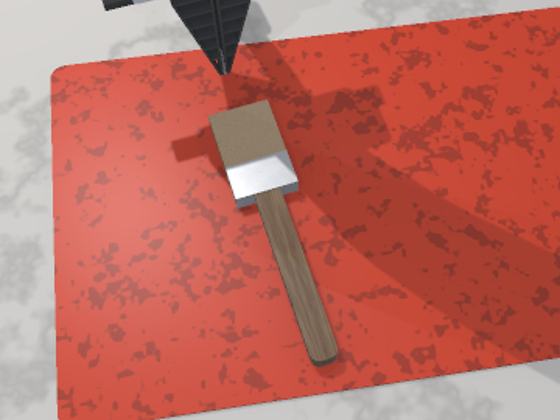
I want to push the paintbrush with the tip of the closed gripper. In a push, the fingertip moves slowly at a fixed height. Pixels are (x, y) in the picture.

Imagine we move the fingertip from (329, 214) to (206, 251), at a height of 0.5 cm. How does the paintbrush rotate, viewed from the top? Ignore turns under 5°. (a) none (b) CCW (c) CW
c
